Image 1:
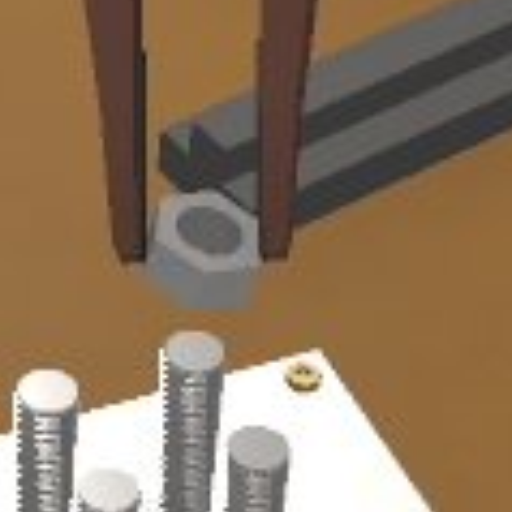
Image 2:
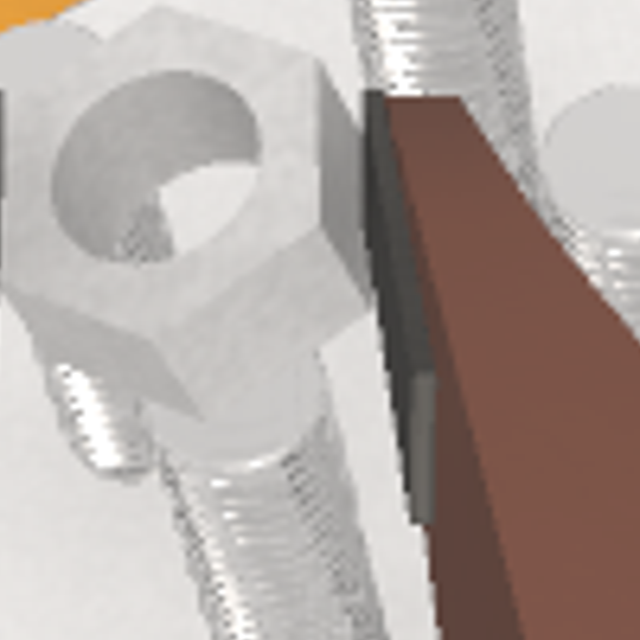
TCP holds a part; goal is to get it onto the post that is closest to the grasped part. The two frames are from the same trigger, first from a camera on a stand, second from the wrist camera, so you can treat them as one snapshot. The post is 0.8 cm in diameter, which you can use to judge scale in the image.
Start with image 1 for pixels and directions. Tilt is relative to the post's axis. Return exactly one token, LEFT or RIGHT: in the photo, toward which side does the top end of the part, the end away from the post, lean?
RIGHT
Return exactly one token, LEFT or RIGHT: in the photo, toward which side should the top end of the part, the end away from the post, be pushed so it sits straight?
LEFT
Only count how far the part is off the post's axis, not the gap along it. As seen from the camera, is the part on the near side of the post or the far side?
far
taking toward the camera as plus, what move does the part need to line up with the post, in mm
+1 mm
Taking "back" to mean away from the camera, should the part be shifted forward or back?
forward
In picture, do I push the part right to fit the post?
Yes
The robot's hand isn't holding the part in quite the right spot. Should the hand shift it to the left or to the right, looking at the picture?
It should shift it to the right.
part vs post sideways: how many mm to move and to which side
1 mm, right
